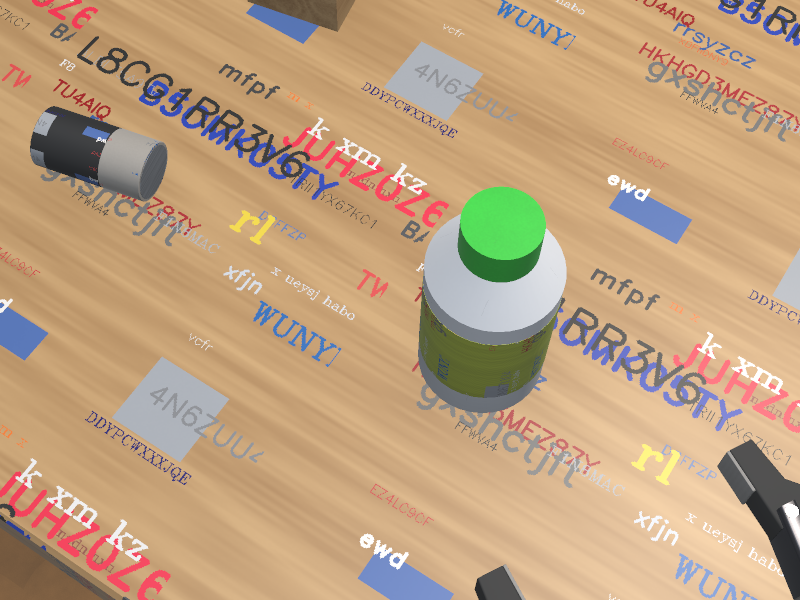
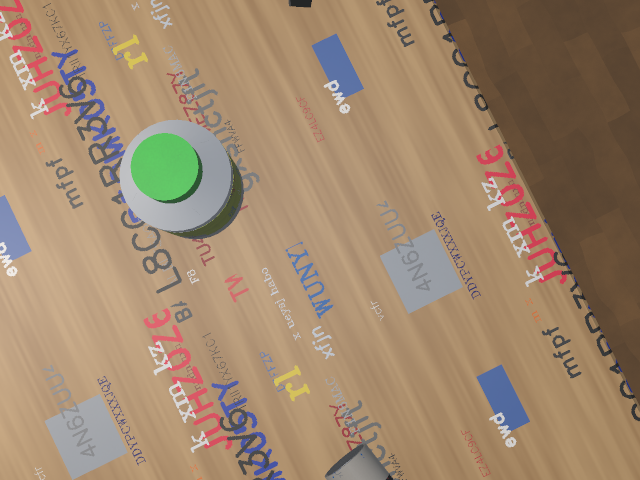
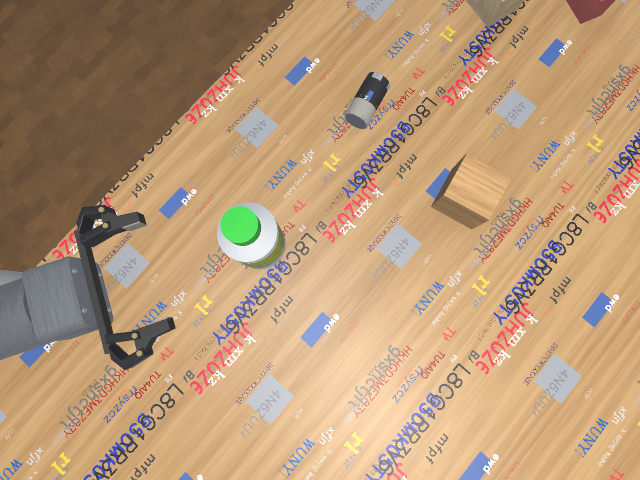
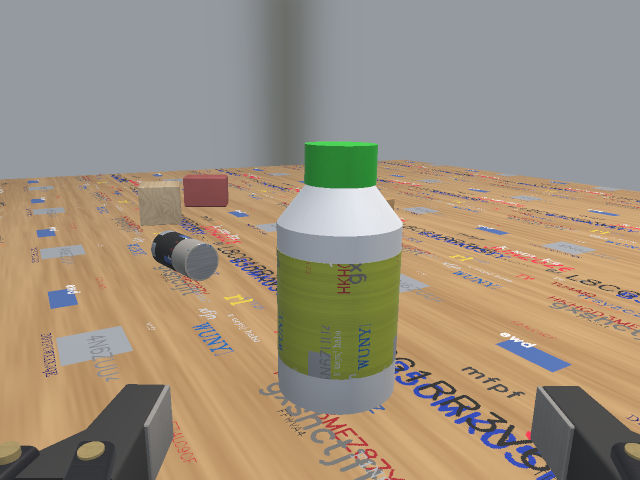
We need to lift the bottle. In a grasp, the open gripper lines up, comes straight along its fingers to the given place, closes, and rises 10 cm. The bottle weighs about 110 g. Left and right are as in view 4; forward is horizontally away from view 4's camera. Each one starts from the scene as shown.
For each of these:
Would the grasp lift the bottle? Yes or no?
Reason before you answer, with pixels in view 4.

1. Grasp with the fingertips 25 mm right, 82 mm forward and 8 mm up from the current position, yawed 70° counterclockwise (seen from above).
Open fingertips: [379, 314] and [420, 247]
Their height above the table: 51 mm
Way in: clear.
Between the pads: nothing. They close 1 mm short of it.
Answer: No

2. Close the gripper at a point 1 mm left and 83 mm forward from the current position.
Open fingertips: [229, 289] and [445, 291]
Their height above the table: 43 mm
Way in: clear.
The fingers overlap it by 19 mm from their tips.
Width at the pads: 47 mm
Once gripped, the pads press on it about 15° from head-on.
Weight: about 110 g
Center of mass: [338, 286]
The pads can hold that.
Answer: Yes

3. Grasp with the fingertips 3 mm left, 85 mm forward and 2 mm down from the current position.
Open fingertips: [224, 292] and [437, 294]
Their height above the table: 41 mm
Way in: clear.
The fingers overlap it by 22 mm from their tips.
Width at the pads: 48 mm
Once gripped, the pads press on it about 5° from head-on.
Weight: about 110 g
Center of mass: [338, 286]
The pads can hold that.
Answer: Yes
